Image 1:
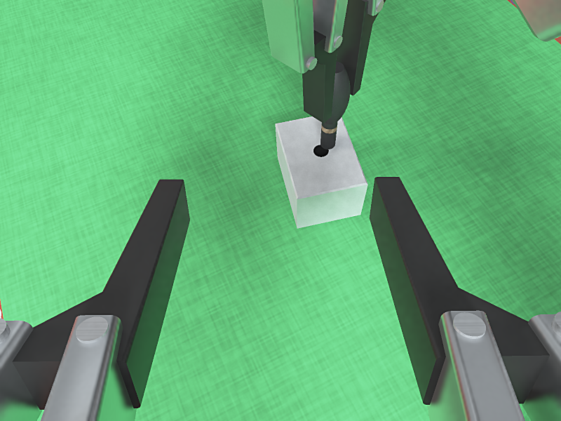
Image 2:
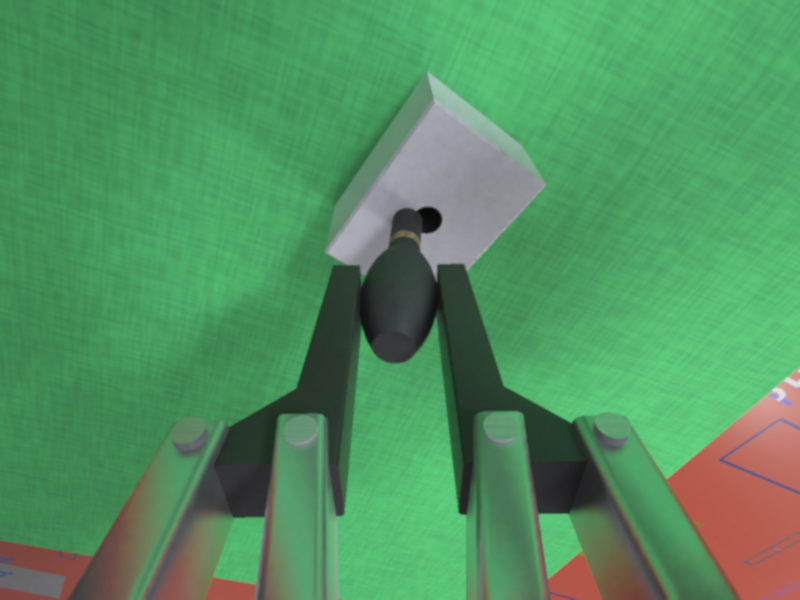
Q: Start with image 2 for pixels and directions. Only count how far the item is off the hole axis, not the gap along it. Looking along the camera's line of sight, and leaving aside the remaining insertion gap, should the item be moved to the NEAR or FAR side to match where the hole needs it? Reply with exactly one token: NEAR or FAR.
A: FAR

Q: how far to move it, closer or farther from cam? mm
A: farther, 0.7 mm

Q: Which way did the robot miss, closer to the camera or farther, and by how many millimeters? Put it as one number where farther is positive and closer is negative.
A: -0.7 mm

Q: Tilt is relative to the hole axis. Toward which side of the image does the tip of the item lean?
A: Right

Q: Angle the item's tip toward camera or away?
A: away

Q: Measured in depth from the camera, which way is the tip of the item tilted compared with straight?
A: Toward the camera

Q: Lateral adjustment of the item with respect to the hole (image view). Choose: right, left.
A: Right

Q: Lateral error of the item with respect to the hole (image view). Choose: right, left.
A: Left

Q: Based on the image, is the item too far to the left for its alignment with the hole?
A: Yes
